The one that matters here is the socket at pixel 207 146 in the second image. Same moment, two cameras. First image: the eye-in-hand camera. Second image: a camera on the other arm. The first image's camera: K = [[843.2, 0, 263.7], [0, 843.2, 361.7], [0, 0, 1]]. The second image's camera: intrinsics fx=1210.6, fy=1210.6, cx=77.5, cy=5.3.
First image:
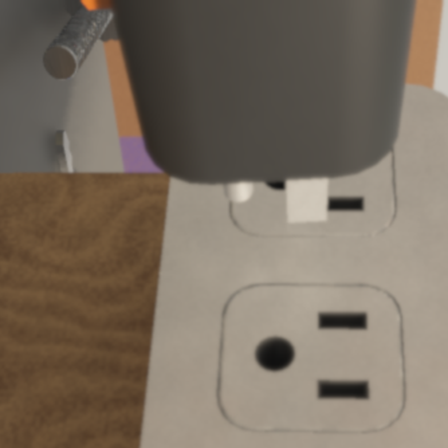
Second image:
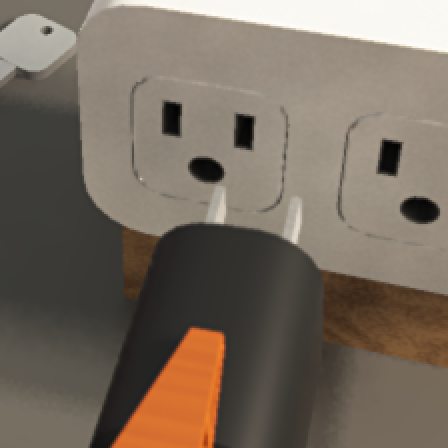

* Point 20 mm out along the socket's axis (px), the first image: (313, 93)
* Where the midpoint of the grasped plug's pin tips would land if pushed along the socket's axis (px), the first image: (275, 226)
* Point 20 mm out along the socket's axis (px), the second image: (180, 231)
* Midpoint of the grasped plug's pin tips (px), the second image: (259, 224)
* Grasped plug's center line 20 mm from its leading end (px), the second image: (236, 317)
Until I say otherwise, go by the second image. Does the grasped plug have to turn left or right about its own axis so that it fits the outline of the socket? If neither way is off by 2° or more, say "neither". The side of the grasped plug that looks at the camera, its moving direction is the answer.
Right
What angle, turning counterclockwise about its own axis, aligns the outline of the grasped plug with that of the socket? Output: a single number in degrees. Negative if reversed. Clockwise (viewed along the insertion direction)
-4.0
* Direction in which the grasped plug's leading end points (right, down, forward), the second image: [0.29, -0.60, 0.74]
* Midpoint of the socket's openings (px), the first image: (312, 176)
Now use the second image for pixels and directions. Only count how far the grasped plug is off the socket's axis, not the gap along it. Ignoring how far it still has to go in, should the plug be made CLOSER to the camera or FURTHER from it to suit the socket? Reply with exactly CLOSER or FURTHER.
CLOSER
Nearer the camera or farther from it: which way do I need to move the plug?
Nearer the camera.
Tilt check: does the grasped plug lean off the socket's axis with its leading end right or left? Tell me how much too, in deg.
0.0°
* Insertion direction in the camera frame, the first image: [0.04, 0.47, 0.88]
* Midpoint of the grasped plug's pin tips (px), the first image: (273, 190)
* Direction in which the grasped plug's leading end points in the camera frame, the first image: [0.04, 0.47, 0.88]
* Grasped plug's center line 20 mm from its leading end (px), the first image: (269, 101)
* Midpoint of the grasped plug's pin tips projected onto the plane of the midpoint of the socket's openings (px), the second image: (269, 184)
